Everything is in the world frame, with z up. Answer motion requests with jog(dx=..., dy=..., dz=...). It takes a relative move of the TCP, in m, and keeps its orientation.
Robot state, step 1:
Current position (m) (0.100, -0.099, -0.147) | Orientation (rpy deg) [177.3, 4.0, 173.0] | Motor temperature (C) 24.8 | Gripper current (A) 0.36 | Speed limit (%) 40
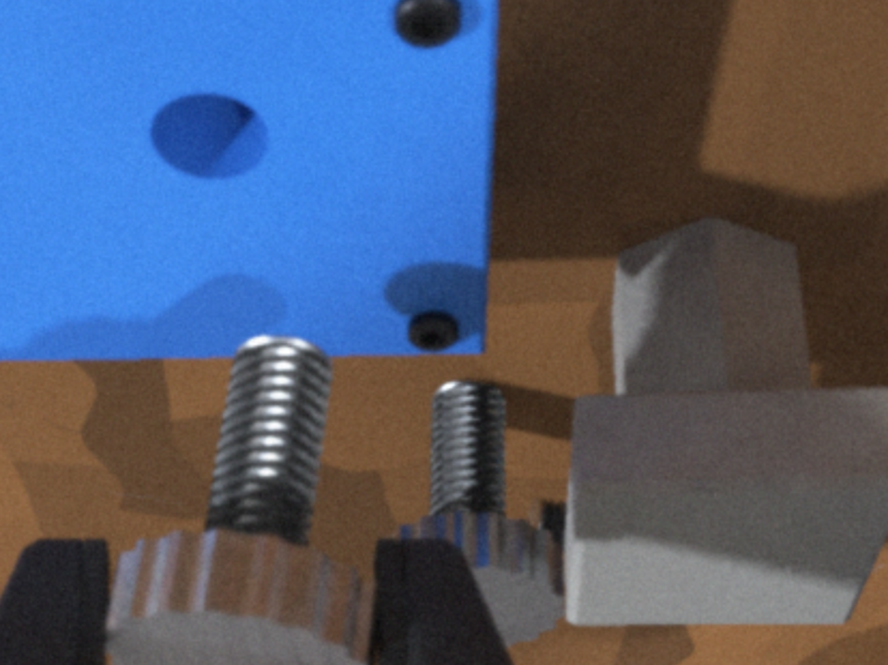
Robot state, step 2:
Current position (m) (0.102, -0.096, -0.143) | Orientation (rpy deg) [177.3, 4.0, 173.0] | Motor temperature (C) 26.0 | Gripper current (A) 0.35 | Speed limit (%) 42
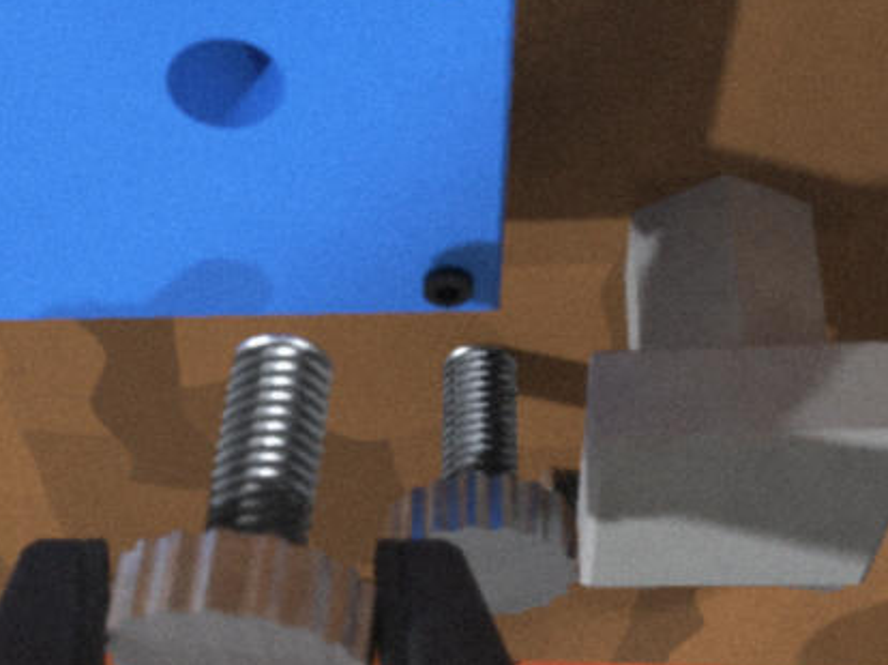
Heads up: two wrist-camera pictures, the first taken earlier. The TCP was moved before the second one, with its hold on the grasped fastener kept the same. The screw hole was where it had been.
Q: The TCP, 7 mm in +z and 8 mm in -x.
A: jog(dx=-0.008, dy=0.000, dz=0.007)

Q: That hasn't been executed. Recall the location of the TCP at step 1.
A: (0.100, -0.099, -0.147)
